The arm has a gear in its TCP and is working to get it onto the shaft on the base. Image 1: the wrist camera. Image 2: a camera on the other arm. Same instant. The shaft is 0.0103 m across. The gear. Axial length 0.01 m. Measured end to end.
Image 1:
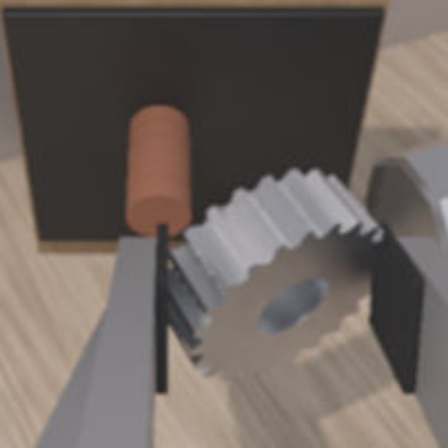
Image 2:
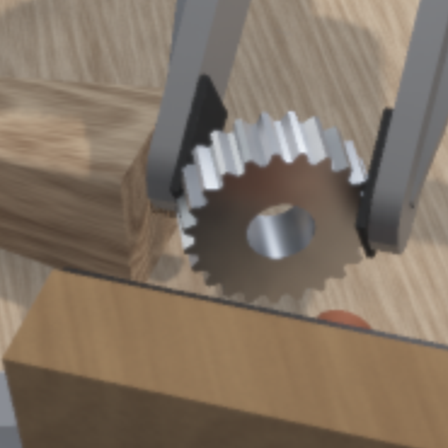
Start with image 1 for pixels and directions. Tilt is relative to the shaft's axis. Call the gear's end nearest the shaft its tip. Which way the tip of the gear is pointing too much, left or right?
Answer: It points too much to the left.
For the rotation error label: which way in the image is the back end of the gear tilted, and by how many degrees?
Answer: Right, 27°
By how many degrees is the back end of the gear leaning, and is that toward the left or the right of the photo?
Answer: 27°, toward the right.
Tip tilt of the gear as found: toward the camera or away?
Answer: As found, the tip is tilted 2° toward the camera.
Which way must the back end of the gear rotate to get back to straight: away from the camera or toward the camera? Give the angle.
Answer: Toward the camera, 2°
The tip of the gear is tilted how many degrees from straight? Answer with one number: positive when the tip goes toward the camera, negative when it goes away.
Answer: +2°
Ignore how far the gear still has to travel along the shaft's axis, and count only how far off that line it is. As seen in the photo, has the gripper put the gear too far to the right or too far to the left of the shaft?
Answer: It has put it too far to the right.
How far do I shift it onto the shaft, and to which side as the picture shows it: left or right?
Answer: 14.4 mm to the left
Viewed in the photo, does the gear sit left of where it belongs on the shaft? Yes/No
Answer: No
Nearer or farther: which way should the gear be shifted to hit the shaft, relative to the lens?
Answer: Farther
